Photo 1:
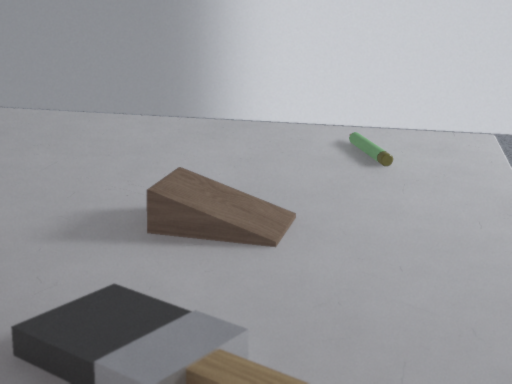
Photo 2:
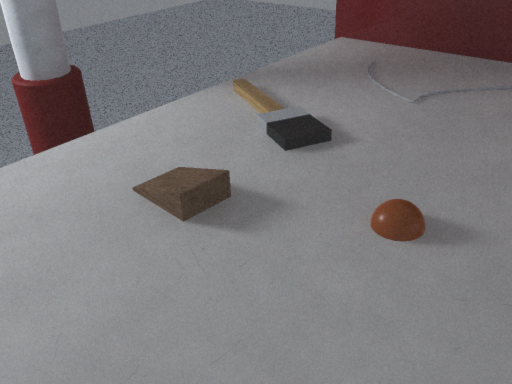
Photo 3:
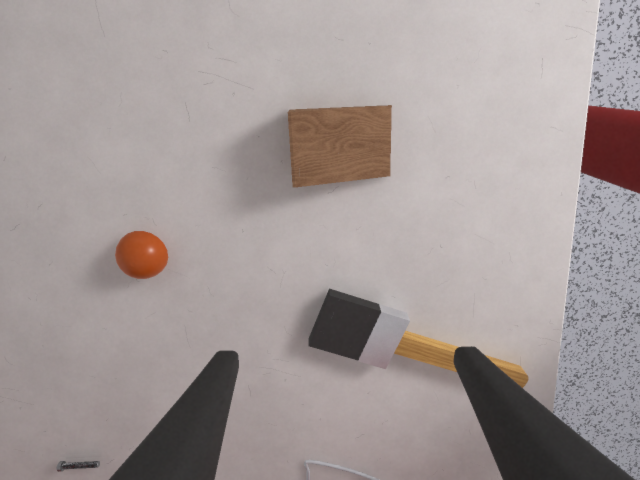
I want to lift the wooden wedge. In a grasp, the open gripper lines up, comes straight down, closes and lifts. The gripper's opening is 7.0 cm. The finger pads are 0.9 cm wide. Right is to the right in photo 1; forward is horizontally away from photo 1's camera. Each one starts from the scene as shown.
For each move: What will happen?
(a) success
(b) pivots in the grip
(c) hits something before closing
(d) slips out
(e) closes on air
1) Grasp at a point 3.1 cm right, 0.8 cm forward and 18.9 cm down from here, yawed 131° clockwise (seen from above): d
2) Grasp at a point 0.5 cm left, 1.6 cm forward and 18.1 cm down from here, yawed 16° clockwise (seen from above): d
